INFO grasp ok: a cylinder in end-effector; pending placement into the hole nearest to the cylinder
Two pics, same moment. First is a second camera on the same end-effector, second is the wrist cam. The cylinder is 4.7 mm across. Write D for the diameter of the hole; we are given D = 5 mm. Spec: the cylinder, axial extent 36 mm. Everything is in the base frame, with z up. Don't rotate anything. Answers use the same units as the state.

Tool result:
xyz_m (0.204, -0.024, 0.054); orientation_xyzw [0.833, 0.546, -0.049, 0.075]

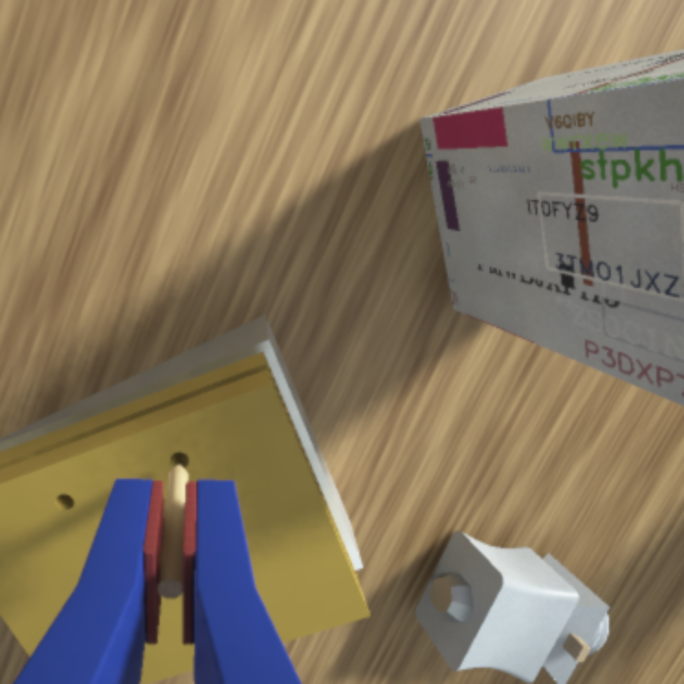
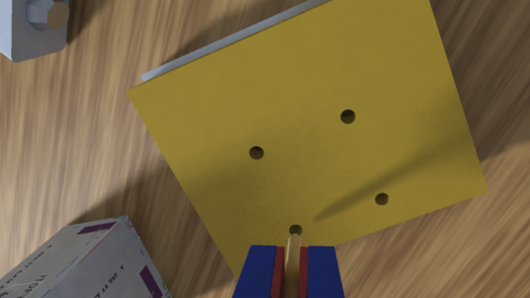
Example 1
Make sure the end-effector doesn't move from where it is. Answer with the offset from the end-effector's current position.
(0.000, 0.000, 0.000)
